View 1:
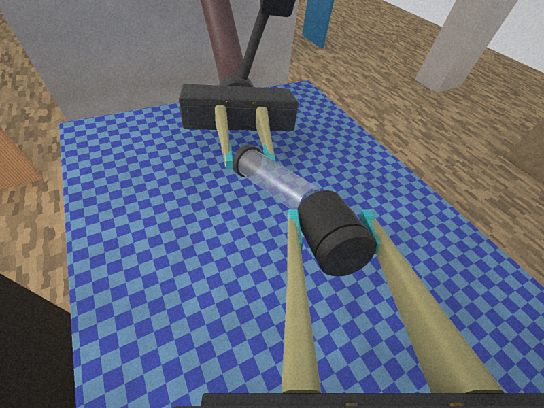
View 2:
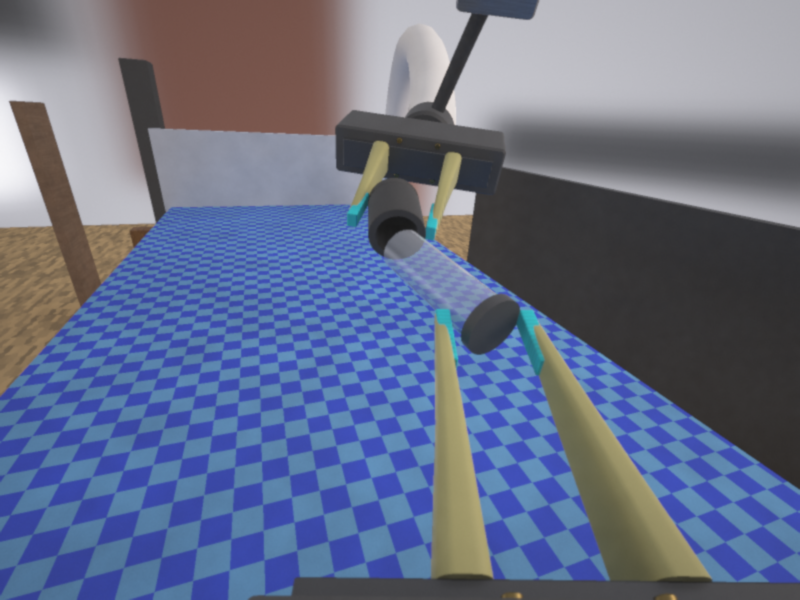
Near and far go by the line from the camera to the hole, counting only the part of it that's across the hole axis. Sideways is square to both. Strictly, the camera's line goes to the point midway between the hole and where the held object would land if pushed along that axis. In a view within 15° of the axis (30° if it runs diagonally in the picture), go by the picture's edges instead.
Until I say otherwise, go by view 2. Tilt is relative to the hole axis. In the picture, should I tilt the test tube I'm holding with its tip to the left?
No
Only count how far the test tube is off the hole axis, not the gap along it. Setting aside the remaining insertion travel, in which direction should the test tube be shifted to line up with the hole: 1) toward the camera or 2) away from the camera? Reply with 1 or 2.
1
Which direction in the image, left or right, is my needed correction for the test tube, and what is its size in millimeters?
Left, 2.0 mm
